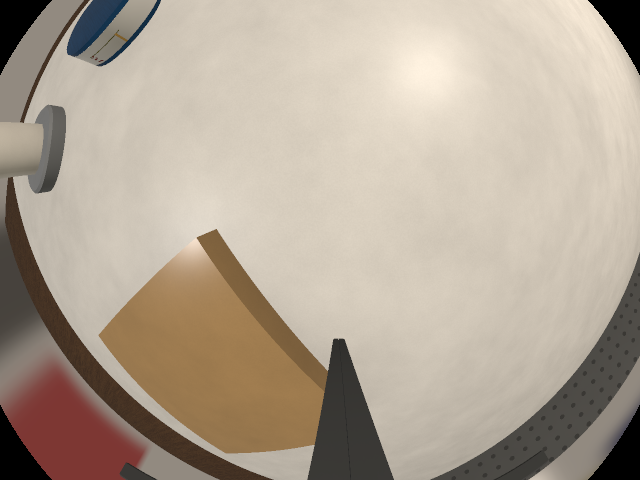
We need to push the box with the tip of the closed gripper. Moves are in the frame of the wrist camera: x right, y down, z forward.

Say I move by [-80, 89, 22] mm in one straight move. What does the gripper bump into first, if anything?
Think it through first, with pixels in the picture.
Path of the gripper's tip: [338, 341] to [232, 416]
Height above the table: 11 mm to 11 mm
After 19 mm, a finger hits the box at [306, 375].
Answer: The box
